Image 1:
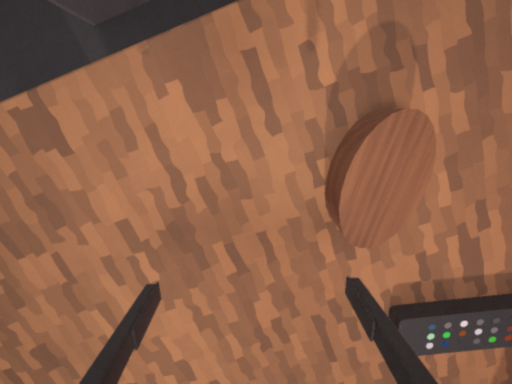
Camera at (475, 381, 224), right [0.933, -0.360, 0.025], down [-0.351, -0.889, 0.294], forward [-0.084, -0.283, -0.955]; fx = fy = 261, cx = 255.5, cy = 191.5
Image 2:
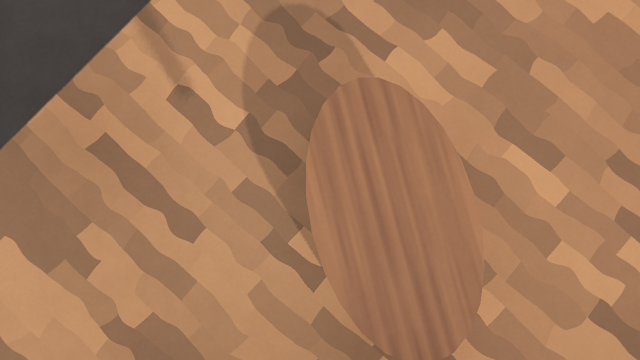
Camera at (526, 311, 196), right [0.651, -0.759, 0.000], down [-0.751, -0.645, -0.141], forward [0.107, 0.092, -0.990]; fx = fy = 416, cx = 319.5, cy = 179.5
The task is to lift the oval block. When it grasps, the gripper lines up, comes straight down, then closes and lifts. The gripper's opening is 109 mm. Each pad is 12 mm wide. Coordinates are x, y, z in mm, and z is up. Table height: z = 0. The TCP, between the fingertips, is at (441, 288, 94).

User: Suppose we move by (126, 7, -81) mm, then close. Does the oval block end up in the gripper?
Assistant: Yes
